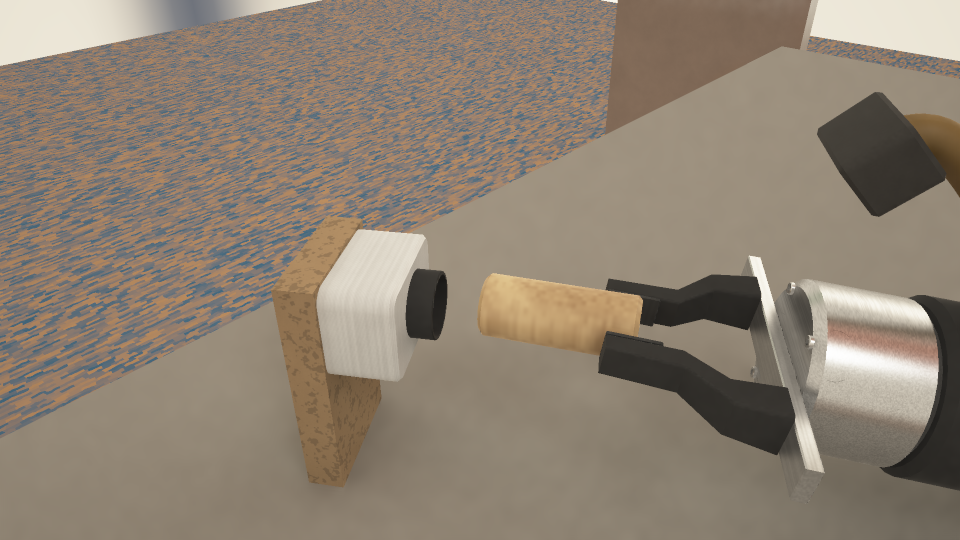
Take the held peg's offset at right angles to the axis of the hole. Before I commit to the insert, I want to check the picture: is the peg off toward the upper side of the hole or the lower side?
It's off toward the upper side in the picture.
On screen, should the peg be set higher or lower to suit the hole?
lower
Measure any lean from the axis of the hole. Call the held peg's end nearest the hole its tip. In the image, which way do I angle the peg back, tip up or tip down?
Tip down
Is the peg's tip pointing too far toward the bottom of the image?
No
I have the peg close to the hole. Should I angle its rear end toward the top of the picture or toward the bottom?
Top
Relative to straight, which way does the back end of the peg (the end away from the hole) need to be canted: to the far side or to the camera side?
Far side
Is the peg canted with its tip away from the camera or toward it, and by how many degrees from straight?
Tip away from the camera, 5°
